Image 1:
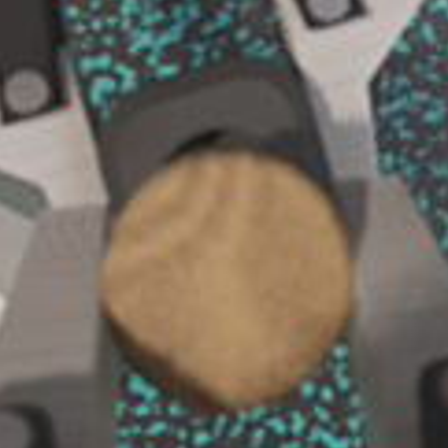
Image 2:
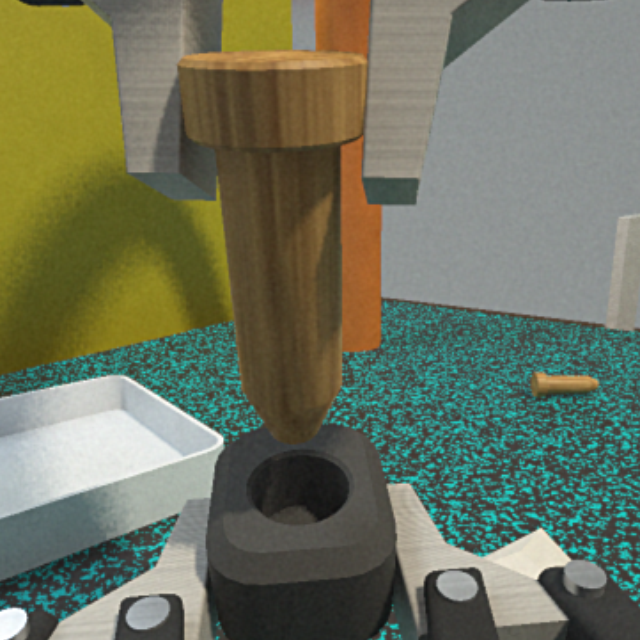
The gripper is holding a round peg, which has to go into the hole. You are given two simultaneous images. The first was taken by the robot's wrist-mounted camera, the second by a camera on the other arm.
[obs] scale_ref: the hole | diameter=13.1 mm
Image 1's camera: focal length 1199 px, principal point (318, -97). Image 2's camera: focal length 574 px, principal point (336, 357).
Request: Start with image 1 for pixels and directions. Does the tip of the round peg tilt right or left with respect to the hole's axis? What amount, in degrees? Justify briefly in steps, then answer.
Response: Tip at (223, 198)
30 mm back along its center line: (227, 253)
If it were straight, that would be at (227, 254)
The difference has a component of 0.2 px left
At about 13.62 px/mm, that's 0.2 / 13.62 = 0.0 mm
Its back end leans asin(0.0 / 30) = 0° that way
Final answer: 0°
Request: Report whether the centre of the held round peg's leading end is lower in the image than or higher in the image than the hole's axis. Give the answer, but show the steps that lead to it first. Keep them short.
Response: Tip at (223, 198), hole at (220, 191)
Gap along the axis ≈ 9.7 mm
Pushed straight in, it lands at (222, 185)
Its miss has a component of 5.9 px up in the image
Scale that way ≈ 9.59 px/mm
Offset = 5.9 / 9.59 = 0.6 mm
Final answer: higher
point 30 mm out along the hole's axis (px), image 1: (223, 240)
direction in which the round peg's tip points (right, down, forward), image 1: [-0.09, 0.11, 0.99]
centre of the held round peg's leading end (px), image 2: (294, 429)
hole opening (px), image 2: (300, 484)
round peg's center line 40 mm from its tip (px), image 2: (273, 64)
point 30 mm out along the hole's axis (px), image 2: (288, 272)
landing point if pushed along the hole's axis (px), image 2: (298, 487)
